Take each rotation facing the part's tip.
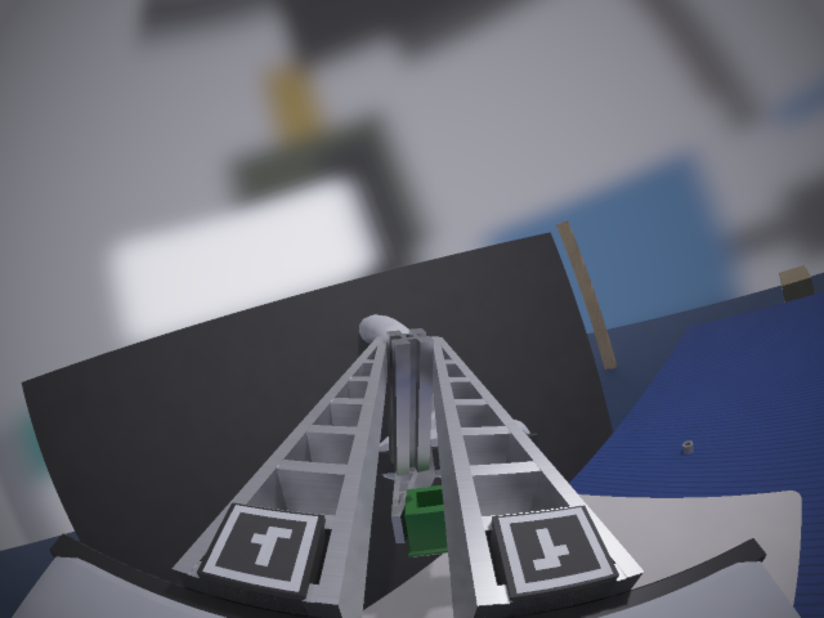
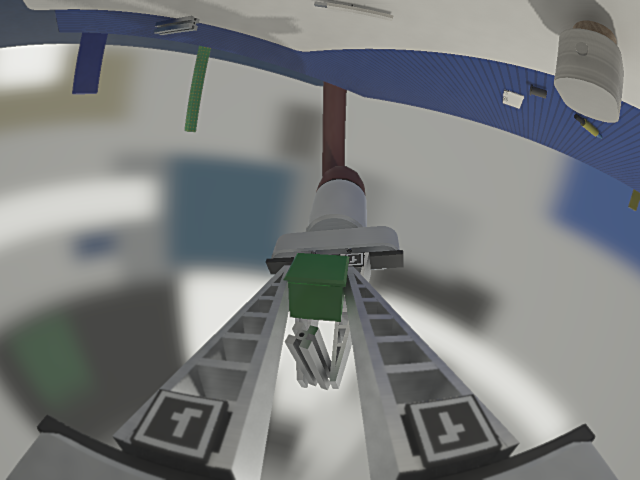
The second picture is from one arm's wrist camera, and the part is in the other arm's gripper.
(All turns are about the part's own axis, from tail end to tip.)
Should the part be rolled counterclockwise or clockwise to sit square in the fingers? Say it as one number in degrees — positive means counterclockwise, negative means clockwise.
16.9
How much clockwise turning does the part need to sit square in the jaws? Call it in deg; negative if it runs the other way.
-16.9
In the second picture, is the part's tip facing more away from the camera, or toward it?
toward
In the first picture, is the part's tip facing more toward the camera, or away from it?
away
